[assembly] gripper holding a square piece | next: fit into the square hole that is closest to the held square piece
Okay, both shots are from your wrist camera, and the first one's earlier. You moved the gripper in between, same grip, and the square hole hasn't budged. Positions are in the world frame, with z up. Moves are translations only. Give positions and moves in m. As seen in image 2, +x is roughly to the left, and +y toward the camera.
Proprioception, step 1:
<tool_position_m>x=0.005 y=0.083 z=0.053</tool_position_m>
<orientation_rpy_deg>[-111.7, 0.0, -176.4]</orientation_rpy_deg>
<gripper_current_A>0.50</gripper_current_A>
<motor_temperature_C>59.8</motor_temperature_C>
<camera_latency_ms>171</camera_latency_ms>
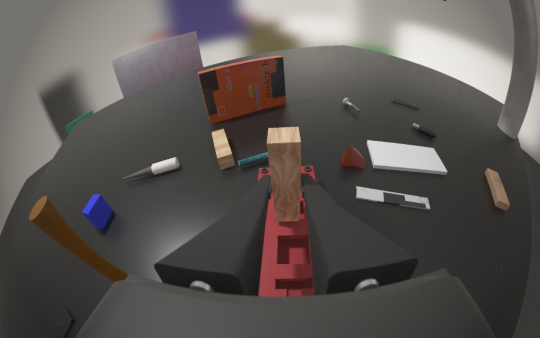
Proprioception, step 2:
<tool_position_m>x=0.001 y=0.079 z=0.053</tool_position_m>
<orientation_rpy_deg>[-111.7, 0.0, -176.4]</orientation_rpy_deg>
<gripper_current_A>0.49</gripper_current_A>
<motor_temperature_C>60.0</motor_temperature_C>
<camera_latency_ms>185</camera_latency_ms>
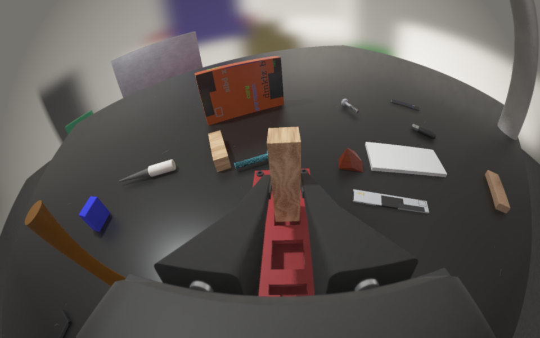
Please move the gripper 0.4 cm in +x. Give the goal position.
x=0.005 y=0.079 z=0.053
